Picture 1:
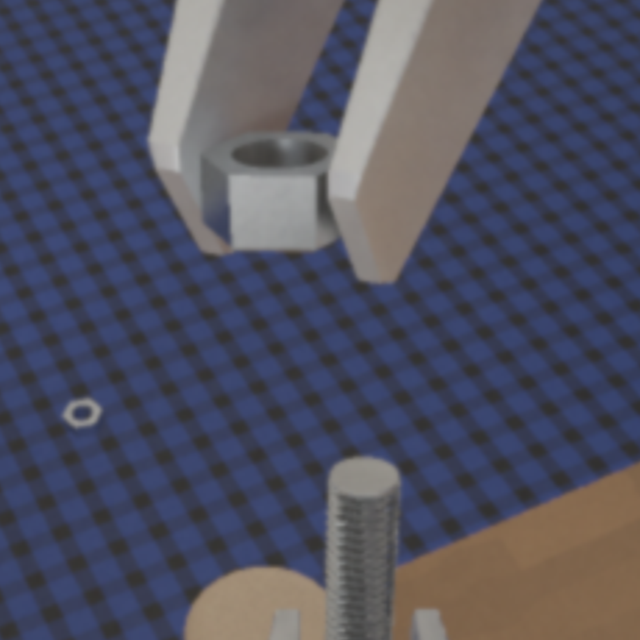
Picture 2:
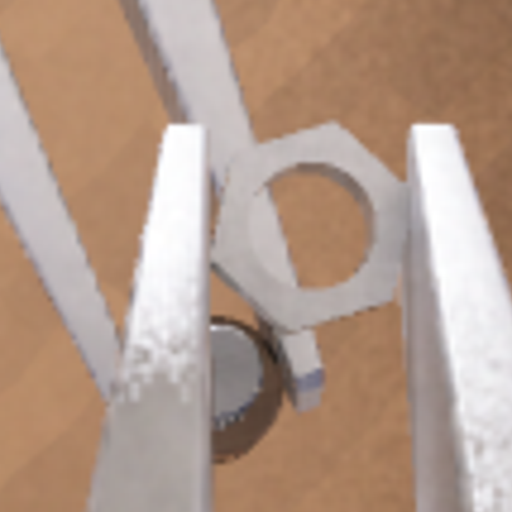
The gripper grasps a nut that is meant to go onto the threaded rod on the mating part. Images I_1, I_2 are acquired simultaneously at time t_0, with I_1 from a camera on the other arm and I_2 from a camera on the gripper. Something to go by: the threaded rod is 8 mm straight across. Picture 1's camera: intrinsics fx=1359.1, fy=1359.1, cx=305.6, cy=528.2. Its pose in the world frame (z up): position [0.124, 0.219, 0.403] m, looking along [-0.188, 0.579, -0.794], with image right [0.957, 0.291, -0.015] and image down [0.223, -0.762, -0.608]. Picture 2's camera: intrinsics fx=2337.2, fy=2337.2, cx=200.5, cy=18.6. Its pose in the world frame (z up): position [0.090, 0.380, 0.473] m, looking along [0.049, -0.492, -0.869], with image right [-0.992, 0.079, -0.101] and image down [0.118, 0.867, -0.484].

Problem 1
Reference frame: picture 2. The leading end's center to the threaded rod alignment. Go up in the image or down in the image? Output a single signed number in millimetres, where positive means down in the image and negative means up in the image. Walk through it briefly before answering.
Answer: Leading end at (305, 234), threaded rod at (216, 371)
Gap along the axis ≈ 29.8 mm
Pushed straight on, it lands at (289, 272)
Its miss has a component of 98.2 px up in the image
Scale that way ≈ 12.08 px/mm
Offset = 98.2 / 12.08 = 8.1 mm
Answer: 8.1
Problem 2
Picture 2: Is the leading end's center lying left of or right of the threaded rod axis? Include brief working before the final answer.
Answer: Leading end at (305, 234), threaded rod at (216, 371)
Gap along the axis ≈ 29.8 mm
Pushed straight on, it lands at (289, 272)
Its miss has a component of 73.6 px right
Scale that way ≈ 12.01 px/mm
Offset = 73.6 / 12.01 = 6.1 mm
Answer: Right
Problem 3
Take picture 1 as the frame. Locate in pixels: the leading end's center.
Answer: (281, 226)
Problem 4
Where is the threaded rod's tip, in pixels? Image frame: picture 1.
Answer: (364, 474)
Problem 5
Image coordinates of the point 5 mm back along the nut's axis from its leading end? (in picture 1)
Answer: (280, 173)
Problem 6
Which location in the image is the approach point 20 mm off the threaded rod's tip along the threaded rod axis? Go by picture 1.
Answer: (371, 302)
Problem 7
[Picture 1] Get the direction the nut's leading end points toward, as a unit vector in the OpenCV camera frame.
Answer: [0.02, 0.84, 0.54]
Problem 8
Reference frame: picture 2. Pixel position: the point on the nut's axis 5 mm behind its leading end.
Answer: (310, 228)
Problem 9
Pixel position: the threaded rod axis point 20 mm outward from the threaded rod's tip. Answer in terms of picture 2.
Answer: (218, 357)
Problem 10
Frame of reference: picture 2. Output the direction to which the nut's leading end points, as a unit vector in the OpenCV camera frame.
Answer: [-0.03, 0.18, 0.98]
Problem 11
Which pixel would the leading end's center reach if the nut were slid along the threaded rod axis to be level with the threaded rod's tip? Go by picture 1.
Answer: (282, 500)
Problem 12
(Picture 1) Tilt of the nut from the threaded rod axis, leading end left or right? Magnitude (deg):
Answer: Right, 2°
